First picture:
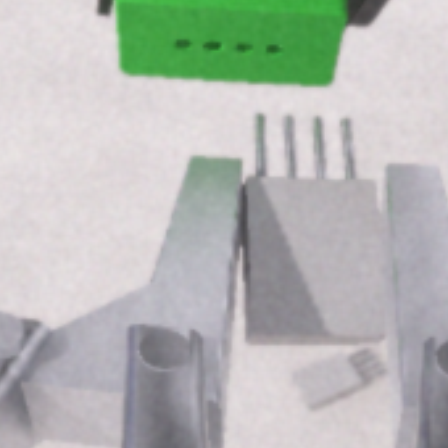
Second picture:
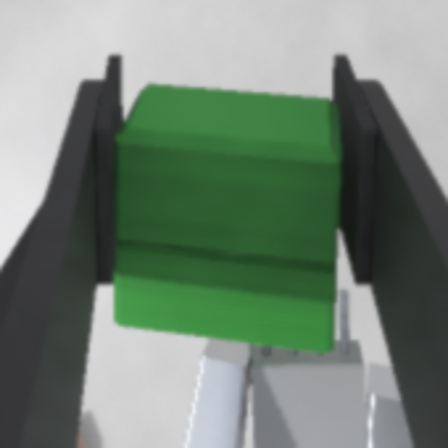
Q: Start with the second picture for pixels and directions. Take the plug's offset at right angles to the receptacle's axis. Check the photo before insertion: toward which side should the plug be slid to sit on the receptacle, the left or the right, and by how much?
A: The left, 9.6 mm
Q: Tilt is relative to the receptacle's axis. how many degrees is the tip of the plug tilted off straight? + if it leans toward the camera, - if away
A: +4°
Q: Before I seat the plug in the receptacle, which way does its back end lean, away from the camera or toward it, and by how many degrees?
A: Away from the camera, by 4 degrees.
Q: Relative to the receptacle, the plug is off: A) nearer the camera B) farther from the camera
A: B
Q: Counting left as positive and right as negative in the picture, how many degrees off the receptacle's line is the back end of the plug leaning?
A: -3°
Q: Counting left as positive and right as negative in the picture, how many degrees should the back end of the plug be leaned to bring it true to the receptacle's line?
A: 3°
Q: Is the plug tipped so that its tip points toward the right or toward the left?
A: Its tip points toward the left.
